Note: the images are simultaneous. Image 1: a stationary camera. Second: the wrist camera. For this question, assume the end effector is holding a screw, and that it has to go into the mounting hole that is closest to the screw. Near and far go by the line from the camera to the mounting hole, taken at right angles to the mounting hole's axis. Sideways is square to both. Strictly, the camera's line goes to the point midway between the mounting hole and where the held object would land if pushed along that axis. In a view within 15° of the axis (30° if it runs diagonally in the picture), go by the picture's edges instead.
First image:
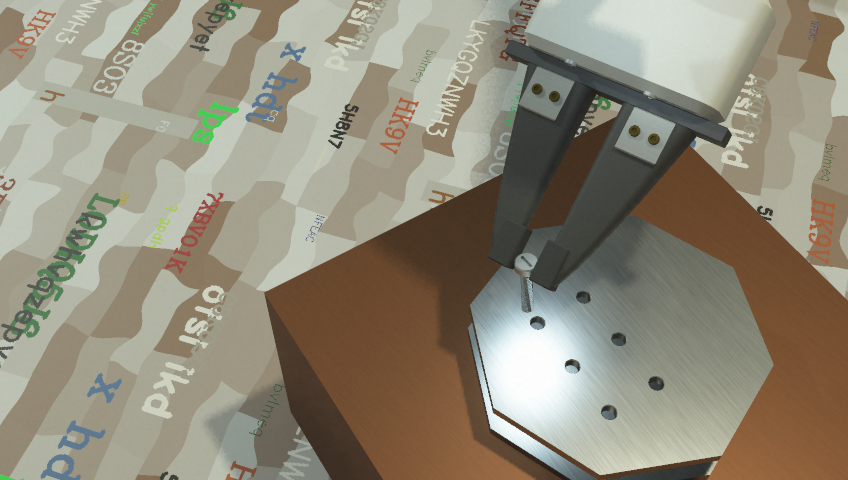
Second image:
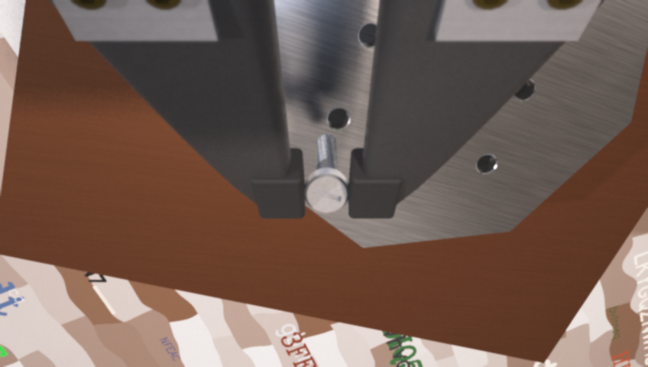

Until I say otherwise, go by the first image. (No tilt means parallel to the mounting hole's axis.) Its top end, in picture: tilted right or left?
left
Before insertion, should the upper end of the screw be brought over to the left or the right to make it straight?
right
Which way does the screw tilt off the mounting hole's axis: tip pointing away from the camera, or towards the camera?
towards
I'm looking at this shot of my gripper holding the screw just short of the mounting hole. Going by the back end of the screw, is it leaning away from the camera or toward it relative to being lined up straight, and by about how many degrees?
Away from the camera, 4°
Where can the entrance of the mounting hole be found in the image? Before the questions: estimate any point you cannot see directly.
[537, 322]
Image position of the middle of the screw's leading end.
[527, 308]
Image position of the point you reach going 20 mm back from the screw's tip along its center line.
[526, 278]
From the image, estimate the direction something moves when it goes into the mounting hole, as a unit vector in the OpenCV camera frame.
[-0.01, 0.58, 0.82]
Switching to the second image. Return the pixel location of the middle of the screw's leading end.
[326, 142]
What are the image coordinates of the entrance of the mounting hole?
[338, 119]
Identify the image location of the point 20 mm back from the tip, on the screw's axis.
[326, 174]
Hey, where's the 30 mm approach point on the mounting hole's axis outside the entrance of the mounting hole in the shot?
[358, 163]
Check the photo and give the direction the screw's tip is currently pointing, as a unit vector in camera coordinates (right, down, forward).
[0.00, -0.44, 0.90]
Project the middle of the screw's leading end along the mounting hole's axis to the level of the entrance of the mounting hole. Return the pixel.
[322, 128]
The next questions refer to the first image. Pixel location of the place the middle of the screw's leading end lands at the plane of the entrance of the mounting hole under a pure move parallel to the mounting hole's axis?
[525, 321]
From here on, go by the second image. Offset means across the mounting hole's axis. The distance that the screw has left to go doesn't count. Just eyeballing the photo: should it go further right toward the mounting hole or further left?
It should go further right.
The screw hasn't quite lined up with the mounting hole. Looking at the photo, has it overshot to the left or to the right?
It has overshot to the left.
